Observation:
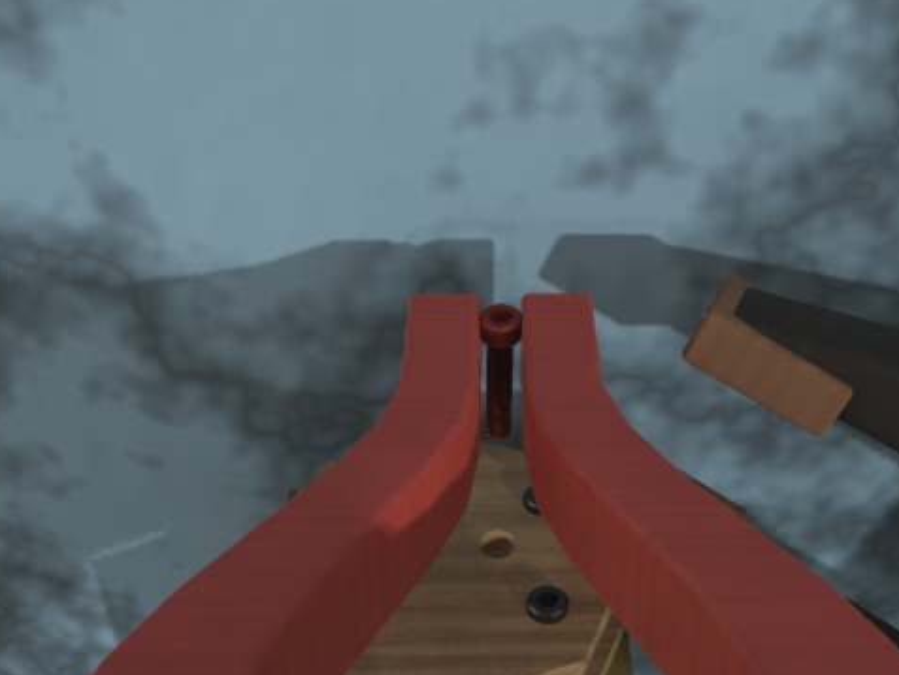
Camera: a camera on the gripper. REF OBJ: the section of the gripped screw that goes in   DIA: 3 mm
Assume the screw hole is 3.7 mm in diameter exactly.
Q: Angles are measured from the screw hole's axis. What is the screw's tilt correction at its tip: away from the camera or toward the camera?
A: The tip needs 5° toward the camera.
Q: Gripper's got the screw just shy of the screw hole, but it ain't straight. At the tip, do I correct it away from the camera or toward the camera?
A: Toward
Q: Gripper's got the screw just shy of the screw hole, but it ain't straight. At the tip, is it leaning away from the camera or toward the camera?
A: Away
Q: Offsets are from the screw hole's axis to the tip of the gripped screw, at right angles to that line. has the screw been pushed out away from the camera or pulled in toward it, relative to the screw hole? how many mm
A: pushed out away from the camera, 3 mm
